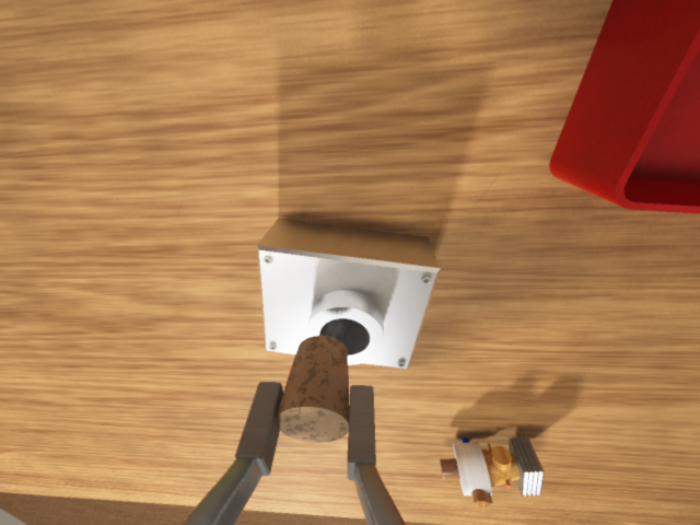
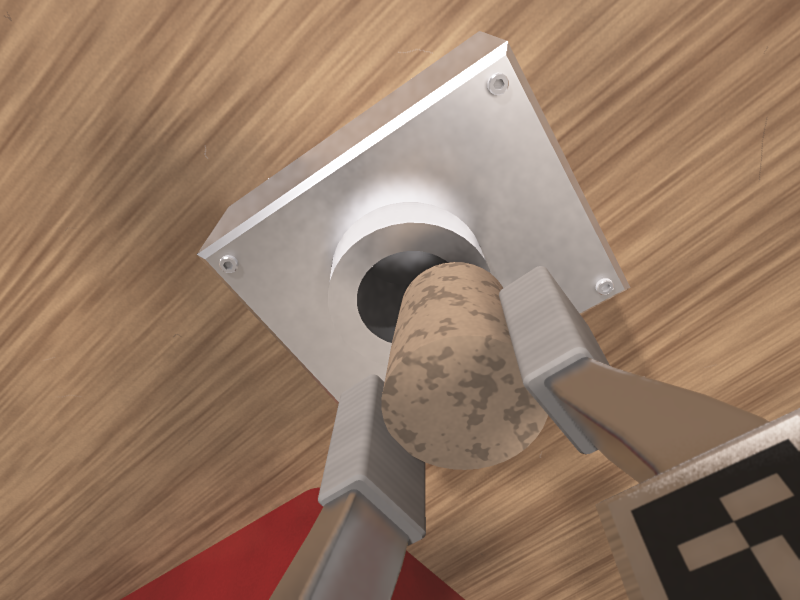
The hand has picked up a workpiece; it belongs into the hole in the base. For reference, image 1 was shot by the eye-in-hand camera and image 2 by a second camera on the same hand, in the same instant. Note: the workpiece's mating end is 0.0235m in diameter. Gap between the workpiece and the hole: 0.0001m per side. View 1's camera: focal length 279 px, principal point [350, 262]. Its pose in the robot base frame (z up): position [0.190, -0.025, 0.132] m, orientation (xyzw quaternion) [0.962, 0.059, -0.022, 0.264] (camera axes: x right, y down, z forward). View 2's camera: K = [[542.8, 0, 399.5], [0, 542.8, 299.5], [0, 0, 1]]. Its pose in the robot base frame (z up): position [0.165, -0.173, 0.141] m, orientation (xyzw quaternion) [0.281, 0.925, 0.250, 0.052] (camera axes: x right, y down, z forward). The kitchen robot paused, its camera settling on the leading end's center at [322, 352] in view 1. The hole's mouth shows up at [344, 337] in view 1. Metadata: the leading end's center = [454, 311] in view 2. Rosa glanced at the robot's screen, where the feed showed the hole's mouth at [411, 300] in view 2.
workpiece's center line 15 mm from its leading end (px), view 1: [318, 385]
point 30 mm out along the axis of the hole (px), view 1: [337, 398]
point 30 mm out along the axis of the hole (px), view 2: [422, 388]
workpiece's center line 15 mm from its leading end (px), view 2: [458, 353]
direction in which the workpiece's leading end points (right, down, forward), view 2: [0.04, -0.46, 0.89]
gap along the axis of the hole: 11 mm
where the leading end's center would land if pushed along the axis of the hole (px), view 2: [447, 285]
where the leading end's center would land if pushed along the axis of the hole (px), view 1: [326, 333]
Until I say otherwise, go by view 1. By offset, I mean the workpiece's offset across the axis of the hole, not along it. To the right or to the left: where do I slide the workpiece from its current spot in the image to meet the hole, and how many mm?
To the right, 9 mm
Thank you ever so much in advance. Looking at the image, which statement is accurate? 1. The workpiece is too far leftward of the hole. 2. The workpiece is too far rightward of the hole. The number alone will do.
1
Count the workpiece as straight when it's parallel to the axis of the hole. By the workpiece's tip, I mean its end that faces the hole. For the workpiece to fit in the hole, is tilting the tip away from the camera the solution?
Yes
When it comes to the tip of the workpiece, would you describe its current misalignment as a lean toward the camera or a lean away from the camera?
Toward
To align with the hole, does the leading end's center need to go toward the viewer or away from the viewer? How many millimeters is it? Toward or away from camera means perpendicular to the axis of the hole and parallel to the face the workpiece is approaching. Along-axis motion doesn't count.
away, 1 mm
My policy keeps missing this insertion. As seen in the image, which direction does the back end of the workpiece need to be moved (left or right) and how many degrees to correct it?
Left, 2.8 degrees
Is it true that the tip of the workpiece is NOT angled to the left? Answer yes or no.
no
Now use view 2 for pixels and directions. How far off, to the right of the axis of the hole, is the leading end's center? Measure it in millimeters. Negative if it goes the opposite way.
8
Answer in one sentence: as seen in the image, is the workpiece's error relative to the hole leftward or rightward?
Its error is rightward.
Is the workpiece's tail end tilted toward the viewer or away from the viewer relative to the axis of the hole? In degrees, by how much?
toward, 3.1°
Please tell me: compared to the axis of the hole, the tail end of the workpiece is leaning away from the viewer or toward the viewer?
toward
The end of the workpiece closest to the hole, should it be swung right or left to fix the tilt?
It should be swung left.
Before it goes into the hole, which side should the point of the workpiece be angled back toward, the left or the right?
It should be angled back toward the left.
